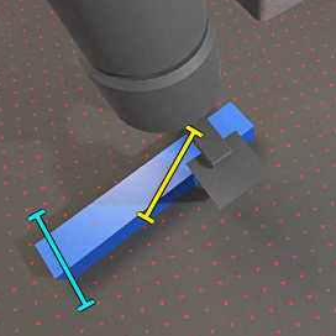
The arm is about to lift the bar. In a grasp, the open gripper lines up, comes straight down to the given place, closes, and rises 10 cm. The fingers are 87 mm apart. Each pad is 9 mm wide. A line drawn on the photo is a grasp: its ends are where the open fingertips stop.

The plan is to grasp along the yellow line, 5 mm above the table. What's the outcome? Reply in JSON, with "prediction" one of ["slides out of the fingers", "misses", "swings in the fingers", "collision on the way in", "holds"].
{"prediction": "collision on the way in"}
